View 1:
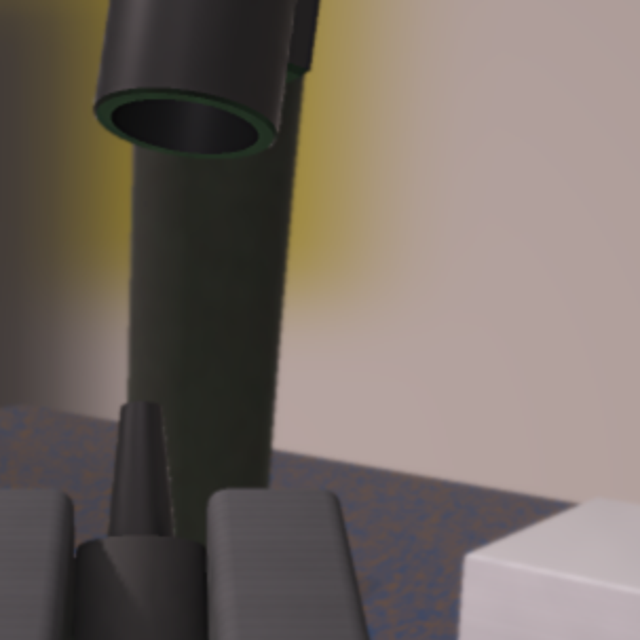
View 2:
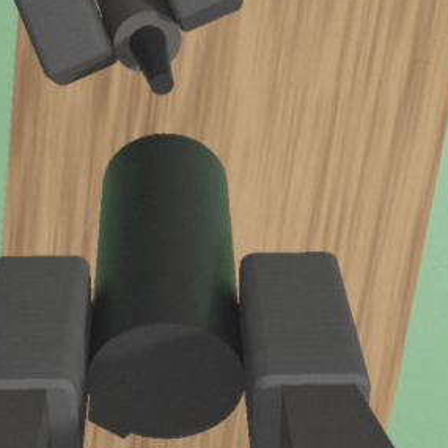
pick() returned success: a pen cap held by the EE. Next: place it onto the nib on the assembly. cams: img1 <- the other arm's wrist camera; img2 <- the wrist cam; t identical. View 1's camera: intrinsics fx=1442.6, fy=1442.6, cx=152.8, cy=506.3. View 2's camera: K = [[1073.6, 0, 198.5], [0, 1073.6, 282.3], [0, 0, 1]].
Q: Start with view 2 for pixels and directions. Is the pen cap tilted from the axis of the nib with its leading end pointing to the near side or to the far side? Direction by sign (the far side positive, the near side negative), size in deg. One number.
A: 7.4
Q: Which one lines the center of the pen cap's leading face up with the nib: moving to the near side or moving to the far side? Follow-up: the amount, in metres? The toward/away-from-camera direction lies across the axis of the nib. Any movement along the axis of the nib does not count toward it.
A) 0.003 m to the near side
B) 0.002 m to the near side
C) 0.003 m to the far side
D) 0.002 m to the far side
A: D
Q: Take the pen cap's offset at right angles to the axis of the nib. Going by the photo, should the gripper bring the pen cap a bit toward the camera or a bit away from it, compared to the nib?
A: A bit away from the camera, 2 mm.
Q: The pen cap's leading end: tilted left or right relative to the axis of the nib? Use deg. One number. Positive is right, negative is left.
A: 9.0
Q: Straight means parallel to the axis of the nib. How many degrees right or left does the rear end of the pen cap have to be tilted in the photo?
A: 9.0° right.
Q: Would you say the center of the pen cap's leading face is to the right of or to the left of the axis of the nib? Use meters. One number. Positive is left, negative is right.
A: 0.004
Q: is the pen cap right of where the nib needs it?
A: no
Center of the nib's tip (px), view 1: [141, 407]
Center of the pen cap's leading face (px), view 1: [184, 127]
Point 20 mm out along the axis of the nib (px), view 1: [141, 164]
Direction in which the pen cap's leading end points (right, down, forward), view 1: [-0.14, 0.99, -0.08]
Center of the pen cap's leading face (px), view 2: [165, 186]
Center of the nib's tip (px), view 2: [162, 84]
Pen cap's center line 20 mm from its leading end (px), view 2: [165, 294]
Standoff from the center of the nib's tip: 0.022 m
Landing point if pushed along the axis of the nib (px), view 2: [133, 83]
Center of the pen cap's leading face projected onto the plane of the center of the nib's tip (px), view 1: [186, 400]
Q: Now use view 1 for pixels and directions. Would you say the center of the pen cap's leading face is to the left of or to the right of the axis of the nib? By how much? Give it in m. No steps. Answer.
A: 0.003 m right
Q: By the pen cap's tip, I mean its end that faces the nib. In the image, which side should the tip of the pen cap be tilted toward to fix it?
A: Right
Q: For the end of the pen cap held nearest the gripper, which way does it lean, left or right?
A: right
